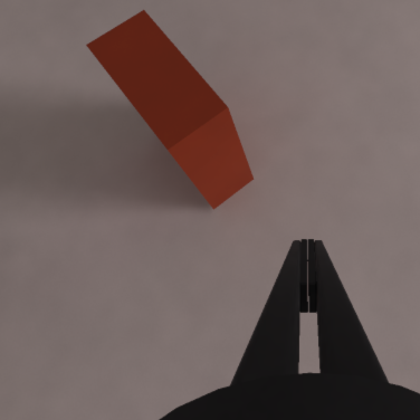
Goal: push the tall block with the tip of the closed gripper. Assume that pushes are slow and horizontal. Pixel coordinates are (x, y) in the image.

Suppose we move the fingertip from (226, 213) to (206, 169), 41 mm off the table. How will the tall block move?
It slides along with almost no turn.
